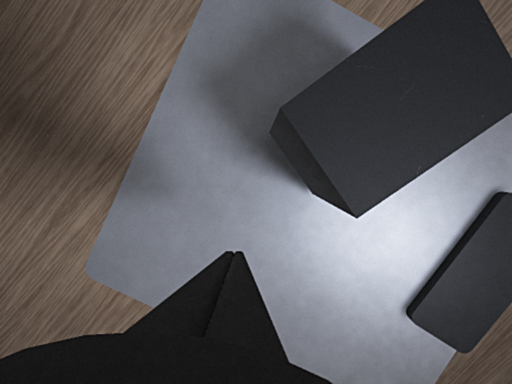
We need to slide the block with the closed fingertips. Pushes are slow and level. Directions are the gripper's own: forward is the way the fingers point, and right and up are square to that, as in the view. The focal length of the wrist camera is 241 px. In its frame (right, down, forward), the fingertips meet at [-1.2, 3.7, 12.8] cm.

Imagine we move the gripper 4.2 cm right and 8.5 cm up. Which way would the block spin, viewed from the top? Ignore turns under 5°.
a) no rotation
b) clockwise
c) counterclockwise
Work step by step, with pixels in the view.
The push goes from [234, 260] to [323, 97].
In the view, it goes mostly up.
The center of mass is at [362, 120]. Projected to the push's height, it's at [396, 106].
The push's line passes left of the center of mass.
Pushing up, left of the center of mass, turns it clockwise.
Answer: b
